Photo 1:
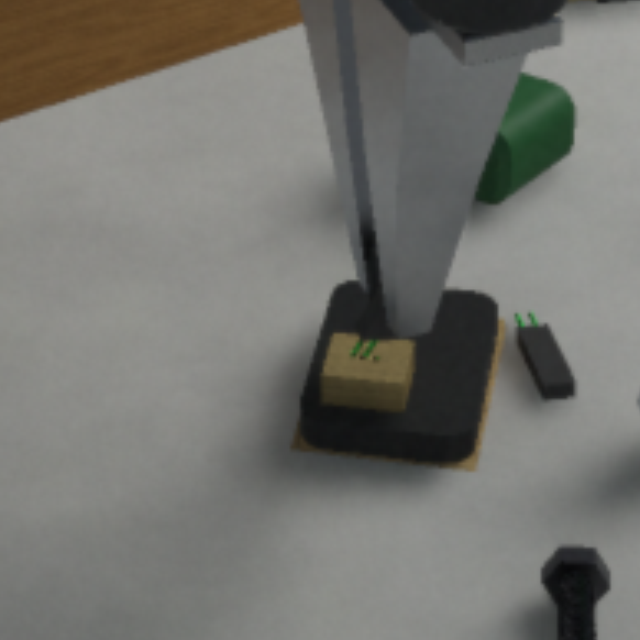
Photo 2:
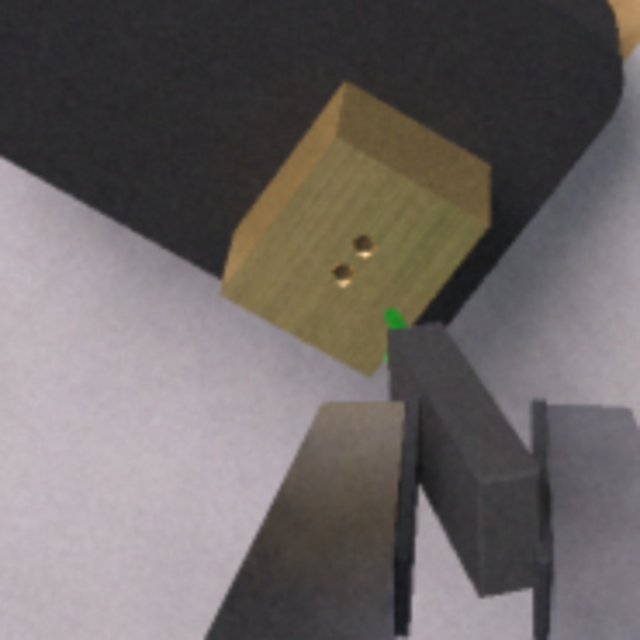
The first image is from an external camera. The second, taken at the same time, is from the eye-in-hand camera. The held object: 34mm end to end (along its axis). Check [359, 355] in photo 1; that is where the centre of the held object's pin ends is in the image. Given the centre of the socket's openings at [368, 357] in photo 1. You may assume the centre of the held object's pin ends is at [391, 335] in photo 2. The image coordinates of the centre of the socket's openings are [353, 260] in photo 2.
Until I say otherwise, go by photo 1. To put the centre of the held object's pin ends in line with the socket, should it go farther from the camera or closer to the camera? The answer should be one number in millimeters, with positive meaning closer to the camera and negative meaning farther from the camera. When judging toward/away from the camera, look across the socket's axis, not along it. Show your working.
Photo 1: tip at [359, 355], socket at [368, 357]
Photo 2: tip at [391, 335], socket at [353, 260]
Let g be the gap along the axis, d the offset away from photo 1's camera, and s the offset to the right in photo 1
s ≈ -2.0 mm
In photo 1 it looks 0.6 mm out along the axis: 0.77 g + 0.64 d = 0.6
In photo 2 it looks 4.2 mm across the axis (right is positive): -0.96 d + 0.27 s = 4.2
Solving: g = 4.9 mm, d = -4.9 mm
Final answer: -4.9
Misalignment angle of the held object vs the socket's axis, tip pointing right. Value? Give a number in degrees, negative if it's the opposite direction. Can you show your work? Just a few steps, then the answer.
Tip at [359, 355]
10 mm back along its center line: [375, 328]
If it were straight, that would be at [359, 321]
The difference has a component of 16.5 px right
At about 4.39 px/mm, that's 16.5 / 4.39 = 3.8 mm
Its tail end leans asin(3.8 / 10) = 22° that way, so its tip points left
Final answer: -22
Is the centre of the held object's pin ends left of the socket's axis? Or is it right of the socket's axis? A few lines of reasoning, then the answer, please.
Tip at [359, 355], socket at [368, 357]
Gap along the axis ≈ 4.9 mm
Pushed straight in, it lands at [359, 371]
Its miss has a component of 8.8 px left
Scale that way ≈ 4.3 px/mm
Offset = 8.8 / 4.3 = 2.0 mm
Final answer: Left
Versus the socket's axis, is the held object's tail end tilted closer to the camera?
Yes
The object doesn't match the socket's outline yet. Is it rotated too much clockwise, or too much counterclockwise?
It's rotated too much counterclockwise.
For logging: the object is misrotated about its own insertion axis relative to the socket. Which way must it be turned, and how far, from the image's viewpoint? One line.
clockwise 33 degrees
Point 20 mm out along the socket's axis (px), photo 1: [367, 290]
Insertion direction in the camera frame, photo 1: [0.07, 0.80, 0.59]
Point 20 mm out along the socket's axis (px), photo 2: [330, 426]
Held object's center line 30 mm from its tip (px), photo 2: [492, 503]
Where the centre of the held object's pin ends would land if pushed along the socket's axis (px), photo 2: [395, 298]
